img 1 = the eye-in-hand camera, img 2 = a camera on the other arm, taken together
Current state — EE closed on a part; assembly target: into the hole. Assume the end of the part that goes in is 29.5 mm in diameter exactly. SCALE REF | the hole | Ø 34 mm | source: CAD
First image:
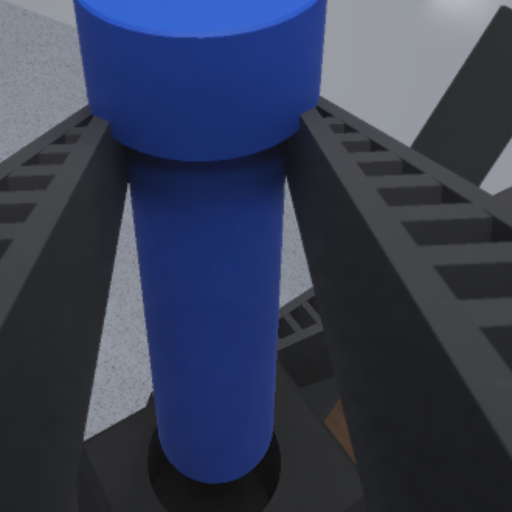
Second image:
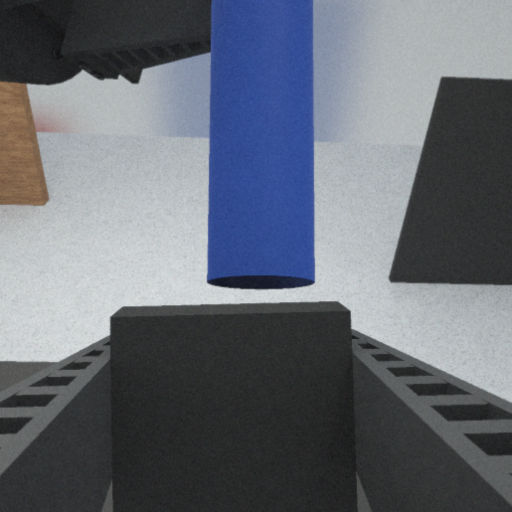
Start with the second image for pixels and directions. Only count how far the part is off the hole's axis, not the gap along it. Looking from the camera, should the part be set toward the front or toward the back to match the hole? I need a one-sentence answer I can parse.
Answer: It should be set toward the back.
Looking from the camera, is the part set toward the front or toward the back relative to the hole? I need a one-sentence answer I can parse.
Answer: It is set toward the front.
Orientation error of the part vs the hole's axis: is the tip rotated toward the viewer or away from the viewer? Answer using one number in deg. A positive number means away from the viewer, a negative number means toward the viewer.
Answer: -4
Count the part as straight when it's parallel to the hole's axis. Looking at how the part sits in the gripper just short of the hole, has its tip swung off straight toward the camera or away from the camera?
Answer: Its tip has swung 4° toward the camera.
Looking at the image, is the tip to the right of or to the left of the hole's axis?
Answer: right
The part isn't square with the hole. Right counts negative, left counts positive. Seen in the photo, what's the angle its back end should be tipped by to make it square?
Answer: 2°
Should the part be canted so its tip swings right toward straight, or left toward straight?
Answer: Right
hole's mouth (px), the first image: (214, 456)
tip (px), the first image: (215, 421)
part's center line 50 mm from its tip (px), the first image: (211, 295)
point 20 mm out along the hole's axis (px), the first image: (219, 412)
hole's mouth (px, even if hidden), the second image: (243, 305)
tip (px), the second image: (260, 283)
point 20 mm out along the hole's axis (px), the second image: (241, 234)
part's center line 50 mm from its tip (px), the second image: (261, 109)
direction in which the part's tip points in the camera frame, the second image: [-0.01, 1.00, -0.10]
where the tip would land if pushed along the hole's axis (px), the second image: (261, 305)
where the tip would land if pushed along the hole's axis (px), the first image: (214, 434)
